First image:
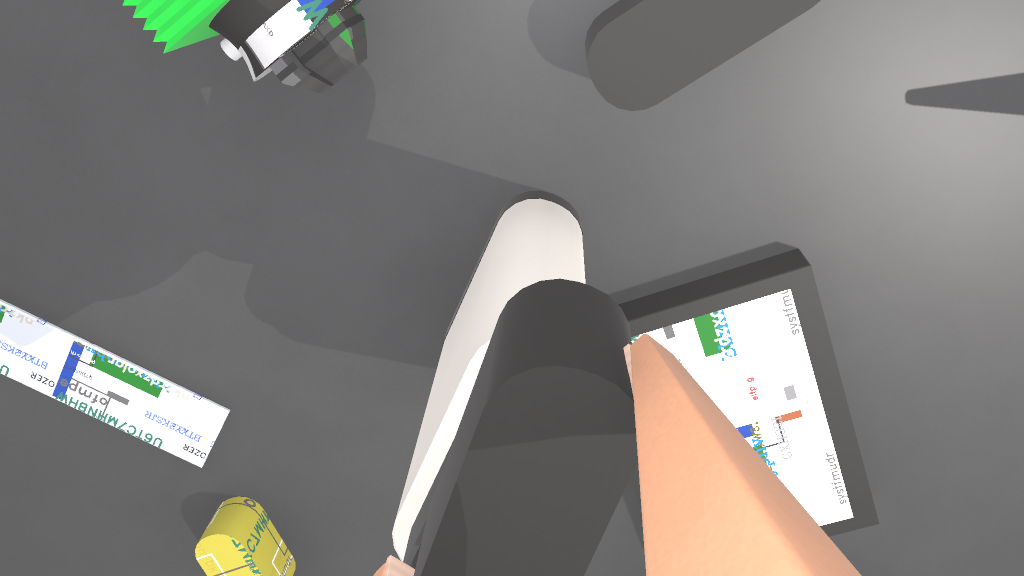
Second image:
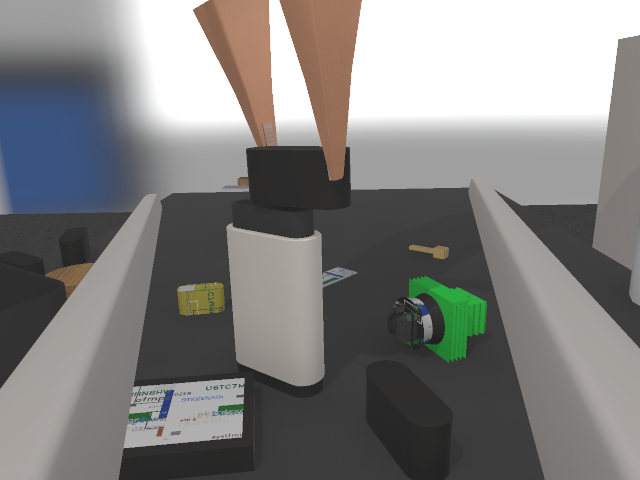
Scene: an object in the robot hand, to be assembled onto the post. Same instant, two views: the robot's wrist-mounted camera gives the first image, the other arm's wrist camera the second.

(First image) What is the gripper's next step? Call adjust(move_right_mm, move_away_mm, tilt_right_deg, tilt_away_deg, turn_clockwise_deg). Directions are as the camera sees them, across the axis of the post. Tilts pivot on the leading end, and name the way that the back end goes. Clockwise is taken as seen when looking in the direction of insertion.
adjust(-5.9, 19.0, 0, -1, 5)
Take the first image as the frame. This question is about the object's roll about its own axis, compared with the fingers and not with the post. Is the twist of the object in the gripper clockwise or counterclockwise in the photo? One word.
counterclockwise
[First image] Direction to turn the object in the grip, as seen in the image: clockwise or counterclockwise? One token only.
clockwise
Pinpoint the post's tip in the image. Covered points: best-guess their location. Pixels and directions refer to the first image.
(482, 511)
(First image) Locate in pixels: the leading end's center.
(524, 434)
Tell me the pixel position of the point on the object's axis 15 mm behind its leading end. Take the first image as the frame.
(519, 487)
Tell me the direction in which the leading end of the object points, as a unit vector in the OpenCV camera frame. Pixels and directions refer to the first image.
[0.06, -0.40, 0.92]
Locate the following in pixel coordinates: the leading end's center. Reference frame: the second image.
(298, 203)
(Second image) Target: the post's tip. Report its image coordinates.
(270, 205)
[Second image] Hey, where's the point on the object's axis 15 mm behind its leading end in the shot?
(297, 174)
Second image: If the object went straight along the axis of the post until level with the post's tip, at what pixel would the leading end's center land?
(299, 208)
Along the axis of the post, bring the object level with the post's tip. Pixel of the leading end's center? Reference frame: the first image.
(524, 424)
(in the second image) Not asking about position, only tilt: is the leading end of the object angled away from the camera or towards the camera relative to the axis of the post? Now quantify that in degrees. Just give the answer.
Towards, 1°
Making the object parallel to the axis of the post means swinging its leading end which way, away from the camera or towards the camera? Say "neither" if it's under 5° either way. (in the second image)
neither
